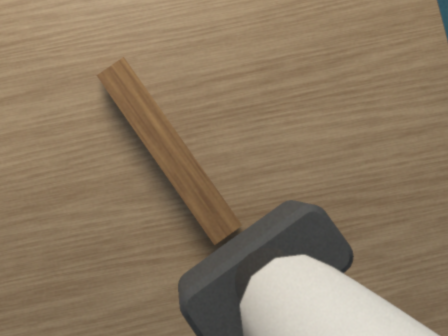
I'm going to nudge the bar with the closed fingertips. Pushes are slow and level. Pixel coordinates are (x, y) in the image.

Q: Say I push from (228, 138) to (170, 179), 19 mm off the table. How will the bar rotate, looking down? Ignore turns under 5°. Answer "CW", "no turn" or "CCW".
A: CW

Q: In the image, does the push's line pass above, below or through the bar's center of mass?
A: Below it

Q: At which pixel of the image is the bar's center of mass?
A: (168, 149)

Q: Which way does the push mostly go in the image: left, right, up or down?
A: left
